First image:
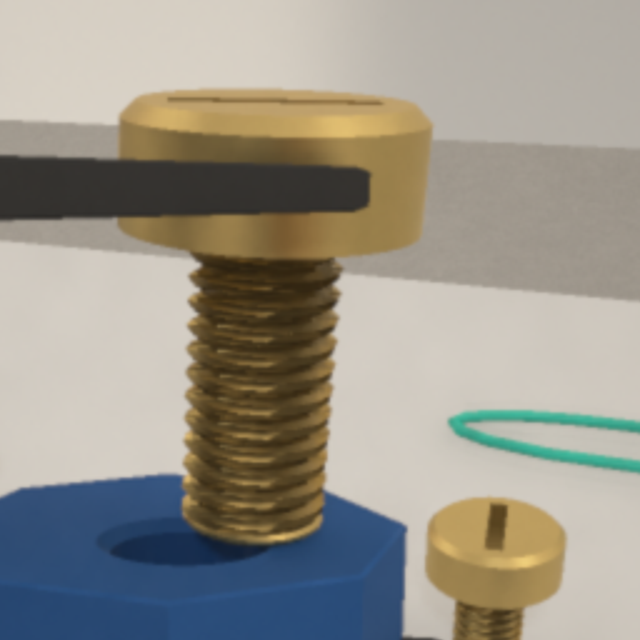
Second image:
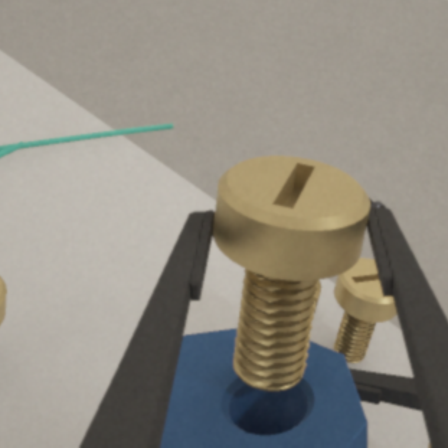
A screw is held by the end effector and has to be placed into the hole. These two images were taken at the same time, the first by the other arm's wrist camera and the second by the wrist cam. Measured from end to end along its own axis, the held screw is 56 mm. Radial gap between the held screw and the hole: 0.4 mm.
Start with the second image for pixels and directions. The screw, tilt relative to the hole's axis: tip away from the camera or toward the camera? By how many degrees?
away, 1°

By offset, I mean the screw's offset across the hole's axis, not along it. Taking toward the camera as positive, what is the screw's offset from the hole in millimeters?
-9.5 mm

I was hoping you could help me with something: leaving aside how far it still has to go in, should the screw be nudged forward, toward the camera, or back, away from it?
forward

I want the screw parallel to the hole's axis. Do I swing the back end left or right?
left

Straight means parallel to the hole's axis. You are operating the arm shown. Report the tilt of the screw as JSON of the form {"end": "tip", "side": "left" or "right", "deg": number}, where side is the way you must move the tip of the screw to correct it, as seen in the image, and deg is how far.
{"end": "tip", "side": "right", "deg": 10}
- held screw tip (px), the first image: (251, 518)
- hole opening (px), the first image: (185, 539)
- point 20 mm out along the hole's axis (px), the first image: (184, 395)
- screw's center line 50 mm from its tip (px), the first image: (272, 148)
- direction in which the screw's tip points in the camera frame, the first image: [-0.02, 0.93, 0.38]
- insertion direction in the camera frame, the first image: [0.01, 0.98, 0.22]
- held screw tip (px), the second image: (268, 367)
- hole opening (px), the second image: (267, 399)
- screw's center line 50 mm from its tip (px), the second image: (292, 204)
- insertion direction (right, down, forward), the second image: [0.04, 0.95, 0.32]
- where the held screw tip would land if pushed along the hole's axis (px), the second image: (269, 374)
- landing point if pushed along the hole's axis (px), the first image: (251, 535)

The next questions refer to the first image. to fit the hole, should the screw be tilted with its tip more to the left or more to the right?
right

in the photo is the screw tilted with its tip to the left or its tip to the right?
left
